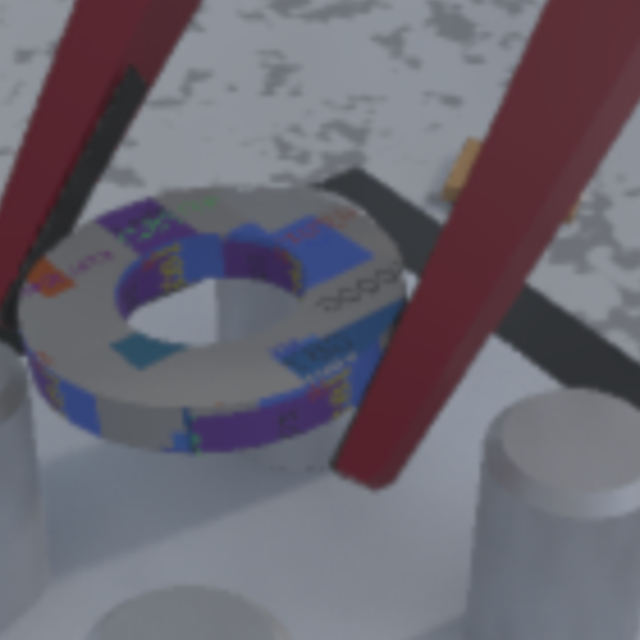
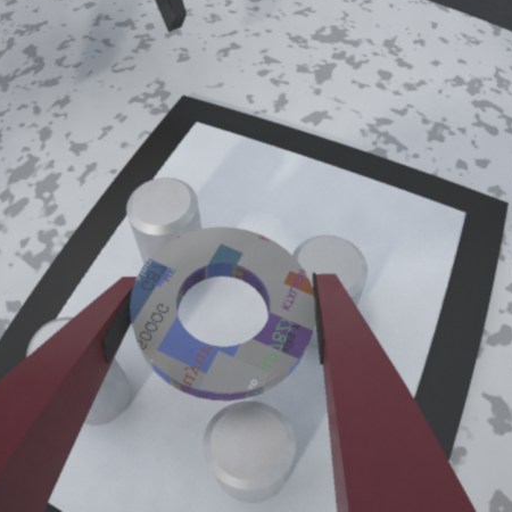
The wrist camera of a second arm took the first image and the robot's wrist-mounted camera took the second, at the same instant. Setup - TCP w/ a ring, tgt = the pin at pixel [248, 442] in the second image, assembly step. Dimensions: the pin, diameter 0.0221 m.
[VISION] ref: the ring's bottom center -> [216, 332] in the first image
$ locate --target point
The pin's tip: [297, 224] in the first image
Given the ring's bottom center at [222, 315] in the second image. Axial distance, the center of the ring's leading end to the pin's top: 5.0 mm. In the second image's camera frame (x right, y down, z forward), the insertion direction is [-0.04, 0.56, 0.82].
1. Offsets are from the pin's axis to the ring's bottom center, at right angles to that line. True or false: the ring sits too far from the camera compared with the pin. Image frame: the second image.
True
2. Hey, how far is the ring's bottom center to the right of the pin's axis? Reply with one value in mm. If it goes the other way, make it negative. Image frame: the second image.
-2
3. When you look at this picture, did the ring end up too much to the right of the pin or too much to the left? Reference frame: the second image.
left
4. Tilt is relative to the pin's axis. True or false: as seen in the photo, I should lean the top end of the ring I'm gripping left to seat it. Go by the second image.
True
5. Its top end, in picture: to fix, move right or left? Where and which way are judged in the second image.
left
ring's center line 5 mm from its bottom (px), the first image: [212, 297]
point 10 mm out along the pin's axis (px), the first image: [297, 160]
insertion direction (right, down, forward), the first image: [0.00, 0.81, 0.58]
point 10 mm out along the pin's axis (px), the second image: [247, 433]
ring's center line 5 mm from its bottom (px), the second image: [223, 306]
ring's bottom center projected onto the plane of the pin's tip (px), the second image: [224, 324]
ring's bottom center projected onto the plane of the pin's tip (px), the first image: [217, 366]
